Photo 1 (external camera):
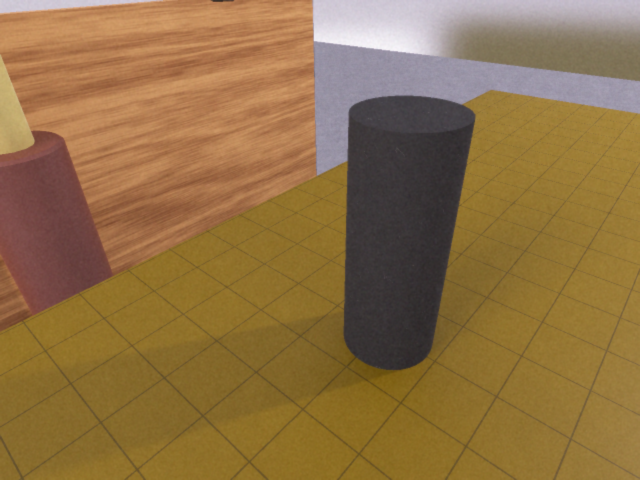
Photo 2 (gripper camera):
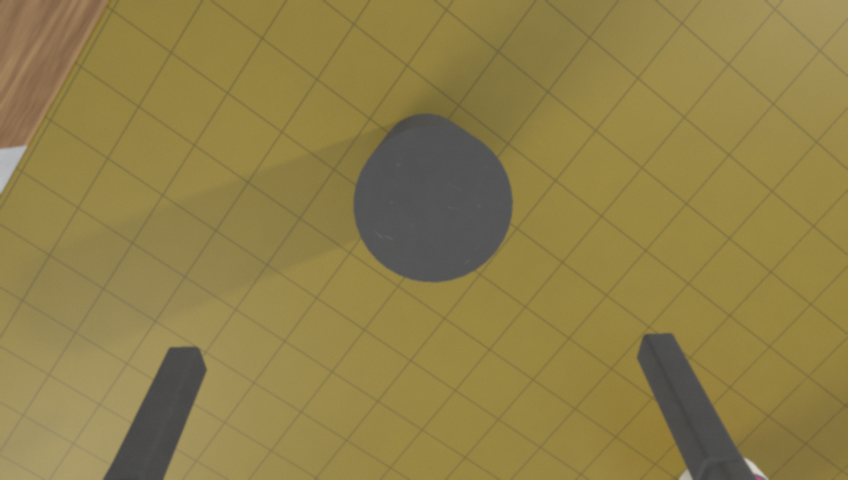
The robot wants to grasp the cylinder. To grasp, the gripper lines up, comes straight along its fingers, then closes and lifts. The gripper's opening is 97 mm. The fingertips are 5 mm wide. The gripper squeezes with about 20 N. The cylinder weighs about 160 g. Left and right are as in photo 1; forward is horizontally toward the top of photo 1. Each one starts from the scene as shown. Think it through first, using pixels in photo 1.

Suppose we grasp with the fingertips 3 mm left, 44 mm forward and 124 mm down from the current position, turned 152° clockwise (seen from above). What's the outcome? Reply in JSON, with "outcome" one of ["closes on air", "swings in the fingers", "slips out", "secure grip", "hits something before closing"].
Open fingertips: (280, 296) and (446, 245)
Their height above the table: 27 mm
Way in: clear.
The fingers overlap it by 11 mm from their tips.
They meet a corner or a slope.
That's too steep for friction to hold.
Answer: {"outcome": "slips out"}

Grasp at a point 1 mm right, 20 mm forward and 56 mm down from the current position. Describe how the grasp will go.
Open fingertips: (267, 162) and (528, 164)
Their height above the table: 95 mm
Way in: clear.
The fingers overlap it by 20 mm from their tips.
Width at the pads: 43 mm
Once gripped, the pads press on it about 5° from head-on.
Weight: about 160 g
Center of mass: (397, 242)
The pads can hold that.
Answer: It's held firmly, and lifts cleanly.

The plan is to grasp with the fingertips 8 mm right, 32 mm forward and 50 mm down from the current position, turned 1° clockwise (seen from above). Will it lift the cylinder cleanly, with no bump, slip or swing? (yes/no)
Open fingertips: (287, 133) and (539, 136)
Their height above the table: 102 mm
Way in: clear.
The fingers overlap it by 13 mm from their tips.
Width at the pads: 43 mm
Once gripped, the pads press on it head-on.
Weight: about 160 g
Center of mass: (397, 242)
The pads can hold that.
Answer: yes
